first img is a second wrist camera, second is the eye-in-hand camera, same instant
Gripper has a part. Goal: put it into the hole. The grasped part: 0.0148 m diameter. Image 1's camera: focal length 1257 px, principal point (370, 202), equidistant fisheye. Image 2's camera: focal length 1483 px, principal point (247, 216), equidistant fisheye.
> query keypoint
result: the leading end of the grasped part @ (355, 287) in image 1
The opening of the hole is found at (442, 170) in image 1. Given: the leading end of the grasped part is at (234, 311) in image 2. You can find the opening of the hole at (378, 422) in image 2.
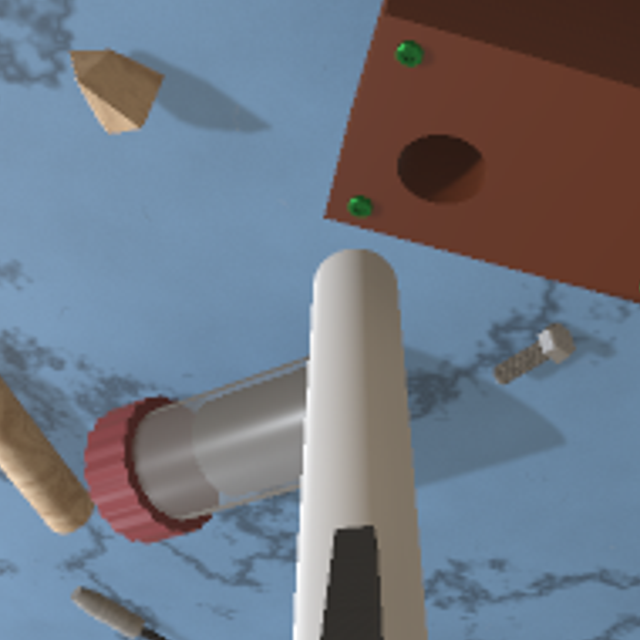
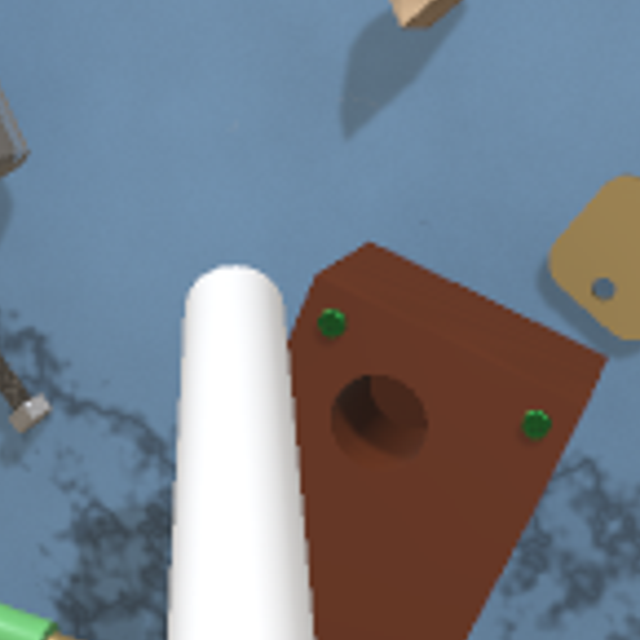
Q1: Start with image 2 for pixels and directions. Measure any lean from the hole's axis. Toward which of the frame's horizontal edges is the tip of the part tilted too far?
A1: Toward the top edge

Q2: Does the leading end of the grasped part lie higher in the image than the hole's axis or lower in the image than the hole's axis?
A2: Higher

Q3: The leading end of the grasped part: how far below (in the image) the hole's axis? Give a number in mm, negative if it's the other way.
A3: -17.2

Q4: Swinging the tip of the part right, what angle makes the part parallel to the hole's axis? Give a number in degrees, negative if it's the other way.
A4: 20

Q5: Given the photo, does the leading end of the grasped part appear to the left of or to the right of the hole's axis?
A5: Left

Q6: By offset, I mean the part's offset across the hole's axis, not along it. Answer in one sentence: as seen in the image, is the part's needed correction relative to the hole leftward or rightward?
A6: Its needed correction is rightward.

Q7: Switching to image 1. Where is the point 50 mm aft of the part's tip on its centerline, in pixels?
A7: (357, 435)

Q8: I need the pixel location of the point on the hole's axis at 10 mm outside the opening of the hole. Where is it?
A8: (435, 210)

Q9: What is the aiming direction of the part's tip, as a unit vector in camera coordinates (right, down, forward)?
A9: [-0.02, -0.35, 0.93]

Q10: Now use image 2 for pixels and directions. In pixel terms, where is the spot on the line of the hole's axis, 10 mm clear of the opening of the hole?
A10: (361, 441)

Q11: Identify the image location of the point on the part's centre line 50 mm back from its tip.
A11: (237, 485)

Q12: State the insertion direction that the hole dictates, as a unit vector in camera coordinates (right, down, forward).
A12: [0.34, -0.15, 0.93]

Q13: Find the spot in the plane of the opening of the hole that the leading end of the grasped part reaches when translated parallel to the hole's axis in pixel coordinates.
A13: (249, 302)

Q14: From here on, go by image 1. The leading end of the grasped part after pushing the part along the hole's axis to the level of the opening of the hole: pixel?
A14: (361, 260)

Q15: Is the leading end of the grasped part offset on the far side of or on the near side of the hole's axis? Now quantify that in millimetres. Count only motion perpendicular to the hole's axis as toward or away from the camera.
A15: Far side, 24.7 mm

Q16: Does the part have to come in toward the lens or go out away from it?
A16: in
